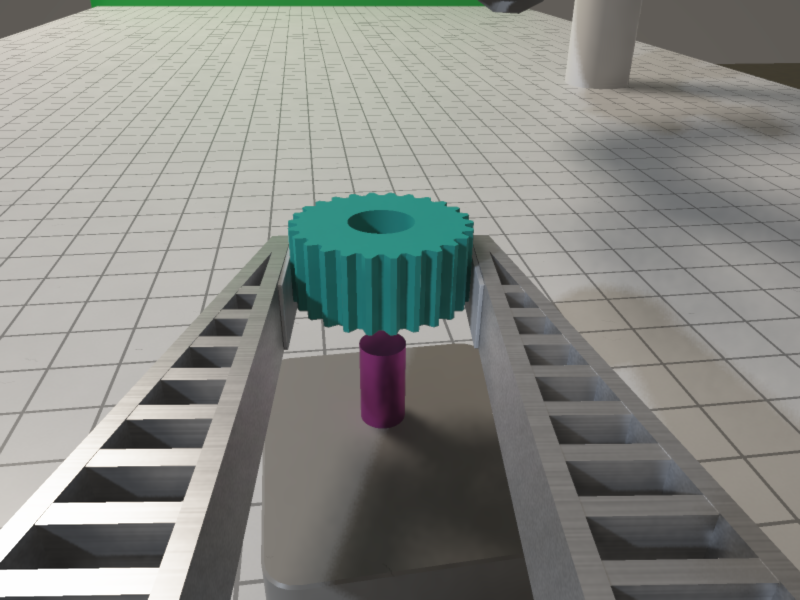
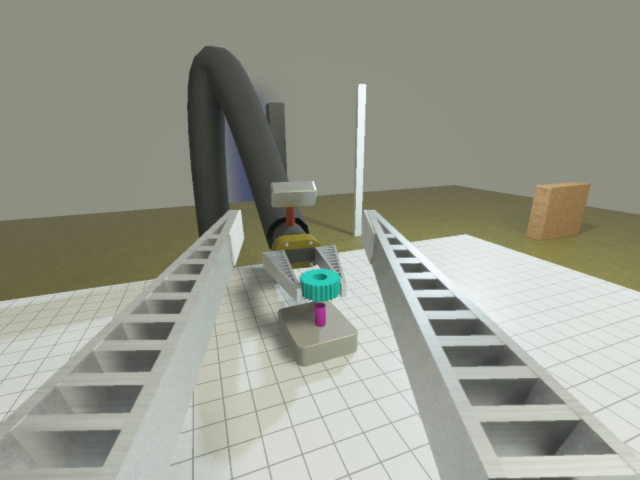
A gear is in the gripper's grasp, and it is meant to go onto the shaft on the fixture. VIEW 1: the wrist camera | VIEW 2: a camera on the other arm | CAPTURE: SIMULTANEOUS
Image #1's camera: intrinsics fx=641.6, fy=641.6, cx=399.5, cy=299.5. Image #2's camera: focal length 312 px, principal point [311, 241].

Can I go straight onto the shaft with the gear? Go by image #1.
Yes. It's lined up and straight, so guide it straight on.
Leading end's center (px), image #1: [381, 290]
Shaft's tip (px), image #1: [382, 342]
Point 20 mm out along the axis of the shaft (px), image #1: [382, 272]
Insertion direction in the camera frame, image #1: [-0.01, 0.87, 0.49]
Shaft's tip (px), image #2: [320, 305]
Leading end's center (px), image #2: [320, 292]
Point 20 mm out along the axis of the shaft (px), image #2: [319, 288]
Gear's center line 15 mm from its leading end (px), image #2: [320, 279]
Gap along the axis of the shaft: 15 mm
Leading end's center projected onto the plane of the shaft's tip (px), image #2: [320, 304]
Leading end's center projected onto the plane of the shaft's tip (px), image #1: [381, 344]
